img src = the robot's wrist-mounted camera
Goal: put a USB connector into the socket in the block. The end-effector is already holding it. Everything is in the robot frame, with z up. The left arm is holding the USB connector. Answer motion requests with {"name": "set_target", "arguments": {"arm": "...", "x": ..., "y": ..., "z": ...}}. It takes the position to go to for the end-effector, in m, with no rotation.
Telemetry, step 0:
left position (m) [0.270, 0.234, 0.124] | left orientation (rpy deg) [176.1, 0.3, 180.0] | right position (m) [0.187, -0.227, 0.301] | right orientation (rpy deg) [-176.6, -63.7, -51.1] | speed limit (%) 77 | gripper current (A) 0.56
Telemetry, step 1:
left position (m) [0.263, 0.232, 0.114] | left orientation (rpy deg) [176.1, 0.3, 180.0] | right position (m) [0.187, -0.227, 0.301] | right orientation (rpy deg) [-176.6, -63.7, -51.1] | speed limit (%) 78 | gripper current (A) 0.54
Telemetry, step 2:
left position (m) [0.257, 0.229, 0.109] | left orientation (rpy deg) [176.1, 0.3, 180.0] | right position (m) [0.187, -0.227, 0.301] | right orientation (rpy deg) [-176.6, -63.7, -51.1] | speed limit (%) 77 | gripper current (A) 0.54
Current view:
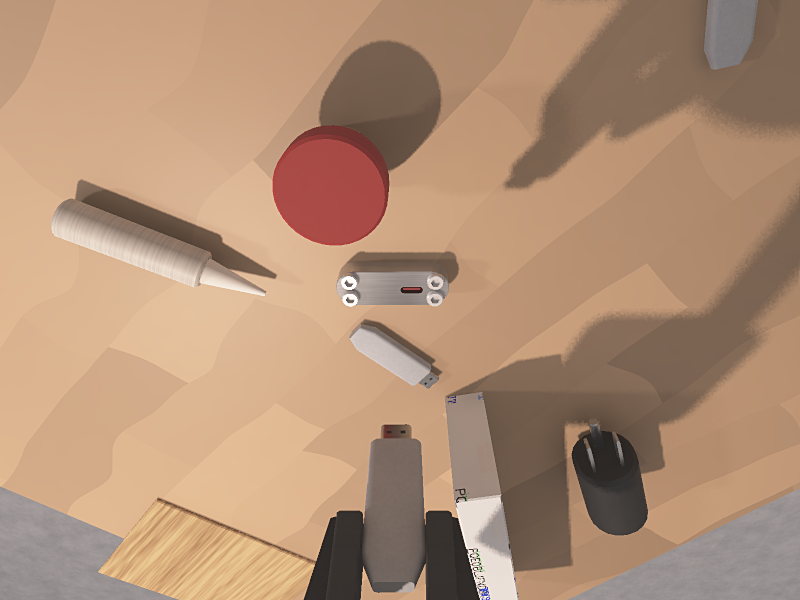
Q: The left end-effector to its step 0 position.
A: {"name": "set_target", "arguments": {"arm": "left", "x": 0.270, "y": 0.234, "z": 0.124}}

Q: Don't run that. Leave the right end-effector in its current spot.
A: {"name": "set_target", "arguments": {"arm": "right", "x": 0.187, "y": -0.227, "z": 0.301}}

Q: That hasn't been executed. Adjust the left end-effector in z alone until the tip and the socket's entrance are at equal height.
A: {"name": "set_target", "arguments": {"arm": "left", "x": 0.257, "y": 0.229, "z": 0.040}}
